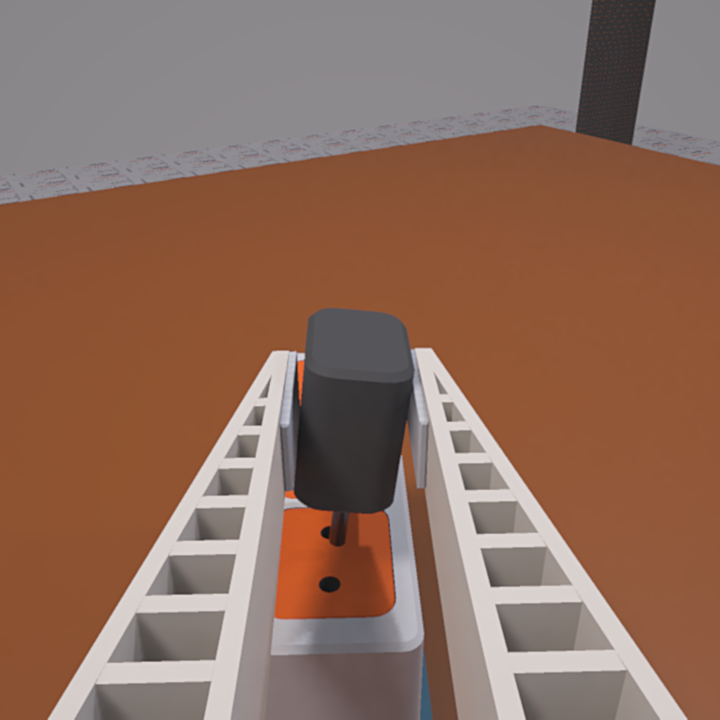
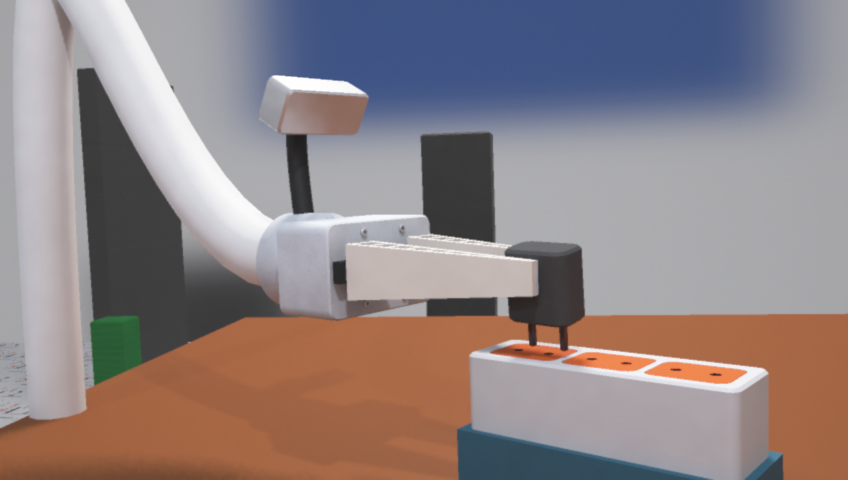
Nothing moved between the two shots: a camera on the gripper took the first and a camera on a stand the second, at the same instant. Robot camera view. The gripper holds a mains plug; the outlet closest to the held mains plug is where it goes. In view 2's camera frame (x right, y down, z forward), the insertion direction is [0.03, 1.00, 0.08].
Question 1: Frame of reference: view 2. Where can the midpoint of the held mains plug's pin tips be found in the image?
(548, 347)

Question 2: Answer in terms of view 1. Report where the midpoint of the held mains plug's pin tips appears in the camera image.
(337, 519)

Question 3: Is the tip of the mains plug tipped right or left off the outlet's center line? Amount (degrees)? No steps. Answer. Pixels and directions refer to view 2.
2 degrees right

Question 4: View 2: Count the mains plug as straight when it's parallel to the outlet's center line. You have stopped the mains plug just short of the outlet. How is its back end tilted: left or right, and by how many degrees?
Left, 2°

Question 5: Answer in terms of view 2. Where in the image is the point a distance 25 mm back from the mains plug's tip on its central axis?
(545, 302)

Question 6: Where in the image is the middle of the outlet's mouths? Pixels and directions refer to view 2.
(533, 351)

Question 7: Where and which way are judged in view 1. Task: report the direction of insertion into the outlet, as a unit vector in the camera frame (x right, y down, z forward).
[0.01, 0.88, 0.48]

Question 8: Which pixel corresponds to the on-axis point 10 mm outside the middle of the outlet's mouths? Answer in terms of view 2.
(532, 333)

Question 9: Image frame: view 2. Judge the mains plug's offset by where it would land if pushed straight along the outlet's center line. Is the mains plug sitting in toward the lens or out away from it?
in

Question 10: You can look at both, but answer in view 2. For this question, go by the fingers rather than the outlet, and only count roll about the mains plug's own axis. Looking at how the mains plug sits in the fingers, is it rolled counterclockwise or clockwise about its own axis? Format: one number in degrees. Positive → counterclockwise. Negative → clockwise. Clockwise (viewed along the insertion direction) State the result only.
0

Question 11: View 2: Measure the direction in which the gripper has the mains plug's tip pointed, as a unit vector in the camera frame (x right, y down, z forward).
[0.09, 0.98, 0.19]

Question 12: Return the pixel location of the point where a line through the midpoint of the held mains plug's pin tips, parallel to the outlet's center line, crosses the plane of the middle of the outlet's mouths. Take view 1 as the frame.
(337, 529)

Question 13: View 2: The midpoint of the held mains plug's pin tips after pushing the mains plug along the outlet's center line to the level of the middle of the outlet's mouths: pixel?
(548, 354)

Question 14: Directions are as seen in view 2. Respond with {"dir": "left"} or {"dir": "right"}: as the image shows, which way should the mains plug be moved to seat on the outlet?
{"dir": "left"}

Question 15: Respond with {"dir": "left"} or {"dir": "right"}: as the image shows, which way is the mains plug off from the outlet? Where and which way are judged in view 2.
{"dir": "right"}

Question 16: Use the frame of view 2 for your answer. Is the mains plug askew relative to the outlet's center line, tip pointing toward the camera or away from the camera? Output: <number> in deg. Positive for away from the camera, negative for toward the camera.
7

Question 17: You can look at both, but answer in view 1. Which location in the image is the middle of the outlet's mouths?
(330, 557)

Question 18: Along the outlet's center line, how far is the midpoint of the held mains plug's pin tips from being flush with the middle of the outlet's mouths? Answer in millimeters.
3.6 mm

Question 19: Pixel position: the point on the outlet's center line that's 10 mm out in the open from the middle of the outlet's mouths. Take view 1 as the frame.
(328, 527)

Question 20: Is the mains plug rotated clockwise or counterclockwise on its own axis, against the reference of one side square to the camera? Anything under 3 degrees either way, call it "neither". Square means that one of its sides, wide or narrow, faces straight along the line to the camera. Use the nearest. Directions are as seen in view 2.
clockwise

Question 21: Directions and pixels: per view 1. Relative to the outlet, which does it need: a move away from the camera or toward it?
toward

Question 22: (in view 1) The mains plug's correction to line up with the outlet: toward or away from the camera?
Toward
